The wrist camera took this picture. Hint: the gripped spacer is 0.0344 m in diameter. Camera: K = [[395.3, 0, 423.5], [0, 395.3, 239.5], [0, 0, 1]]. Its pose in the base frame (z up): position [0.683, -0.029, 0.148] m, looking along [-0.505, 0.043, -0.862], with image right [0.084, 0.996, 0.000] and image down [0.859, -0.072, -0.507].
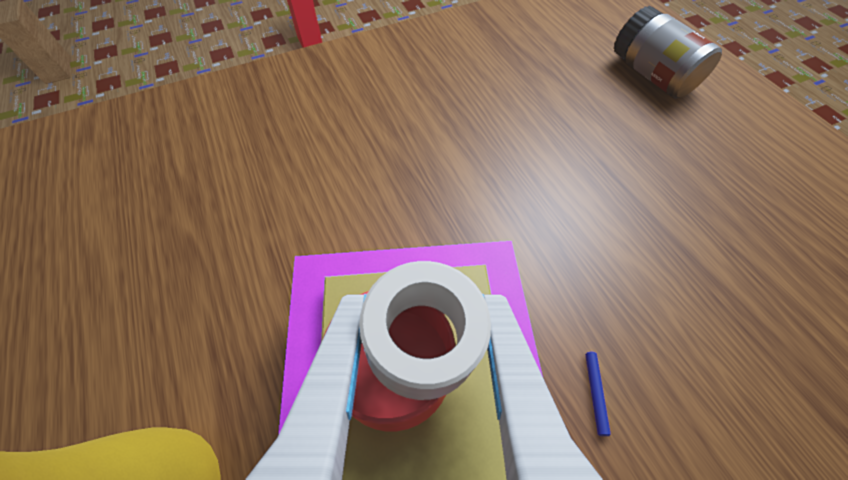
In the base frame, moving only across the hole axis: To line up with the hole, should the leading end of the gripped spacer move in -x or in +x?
+x
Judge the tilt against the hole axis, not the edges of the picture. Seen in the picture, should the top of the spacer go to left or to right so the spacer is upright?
left
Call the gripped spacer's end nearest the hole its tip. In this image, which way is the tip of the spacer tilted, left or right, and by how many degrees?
Left, 3 degrees
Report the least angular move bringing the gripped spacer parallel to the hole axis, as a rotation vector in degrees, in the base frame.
[3, -1, 0]
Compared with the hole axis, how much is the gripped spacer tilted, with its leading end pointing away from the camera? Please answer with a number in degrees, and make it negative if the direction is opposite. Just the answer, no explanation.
+1
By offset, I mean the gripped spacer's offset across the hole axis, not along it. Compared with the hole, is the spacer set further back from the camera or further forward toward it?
Further back
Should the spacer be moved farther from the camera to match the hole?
No
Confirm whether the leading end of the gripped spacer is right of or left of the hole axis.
right
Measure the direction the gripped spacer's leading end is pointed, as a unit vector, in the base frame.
[-0.01, -0.06, -1.00]
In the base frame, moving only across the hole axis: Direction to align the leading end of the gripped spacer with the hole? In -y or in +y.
-y
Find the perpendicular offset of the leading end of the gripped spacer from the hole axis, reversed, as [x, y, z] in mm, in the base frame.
[2.0, -10.3, 0.0]
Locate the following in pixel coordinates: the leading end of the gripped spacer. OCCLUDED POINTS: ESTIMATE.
(422, 338)
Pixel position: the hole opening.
(388, 349)
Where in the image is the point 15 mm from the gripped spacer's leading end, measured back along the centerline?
(425, 322)
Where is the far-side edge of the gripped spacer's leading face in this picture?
(413, 286)
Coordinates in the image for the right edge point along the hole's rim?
(450, 338)
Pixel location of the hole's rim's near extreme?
(396, 417)
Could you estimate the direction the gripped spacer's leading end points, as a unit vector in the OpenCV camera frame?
[-0.06, 0.50, 0.86]
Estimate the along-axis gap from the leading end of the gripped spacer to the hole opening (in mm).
1.2 mm
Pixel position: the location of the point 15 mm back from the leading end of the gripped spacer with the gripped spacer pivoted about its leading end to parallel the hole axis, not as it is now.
(422, 322)
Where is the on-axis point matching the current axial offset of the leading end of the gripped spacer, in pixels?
(388, 348)
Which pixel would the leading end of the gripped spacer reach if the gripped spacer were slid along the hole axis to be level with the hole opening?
(422, 339)
